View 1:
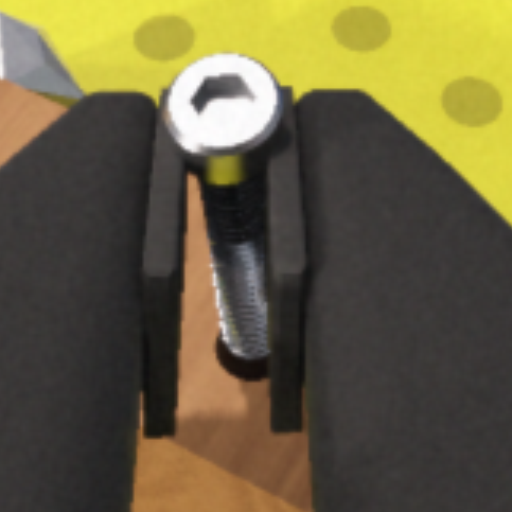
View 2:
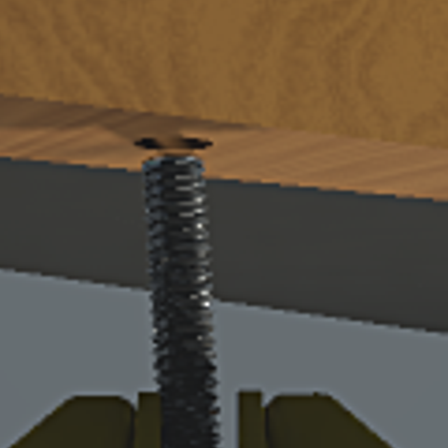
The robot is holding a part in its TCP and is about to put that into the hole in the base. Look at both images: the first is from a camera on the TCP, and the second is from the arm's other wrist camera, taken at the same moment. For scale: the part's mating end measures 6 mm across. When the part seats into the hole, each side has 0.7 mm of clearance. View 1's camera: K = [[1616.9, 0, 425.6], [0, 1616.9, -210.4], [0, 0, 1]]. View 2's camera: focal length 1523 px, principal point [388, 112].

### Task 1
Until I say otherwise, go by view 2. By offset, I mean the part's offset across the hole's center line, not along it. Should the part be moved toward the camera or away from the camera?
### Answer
toward the camera
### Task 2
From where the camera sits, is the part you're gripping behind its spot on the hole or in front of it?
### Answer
Behind
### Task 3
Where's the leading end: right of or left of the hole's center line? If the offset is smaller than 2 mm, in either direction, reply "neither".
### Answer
neither
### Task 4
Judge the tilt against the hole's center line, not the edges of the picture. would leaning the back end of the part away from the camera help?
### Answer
yes
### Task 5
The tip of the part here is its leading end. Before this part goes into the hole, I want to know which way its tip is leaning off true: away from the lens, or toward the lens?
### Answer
Away from the lens
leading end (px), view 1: [253, 330]
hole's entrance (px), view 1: [253, 345]
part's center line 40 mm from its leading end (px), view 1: [224, 115]
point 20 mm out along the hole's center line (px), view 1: [257, 227]
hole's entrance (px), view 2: [173, 144]
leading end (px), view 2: [172, 160]
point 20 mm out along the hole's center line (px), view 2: [169, 359]
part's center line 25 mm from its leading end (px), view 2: [189, 428]
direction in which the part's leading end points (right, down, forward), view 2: [-0.10, -0.95, 0.30]
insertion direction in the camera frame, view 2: [-0.01, -0.98, 0.20]
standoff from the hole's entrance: 1.5 mm
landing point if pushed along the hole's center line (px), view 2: [173, 145]
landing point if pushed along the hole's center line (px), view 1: [253, 338]
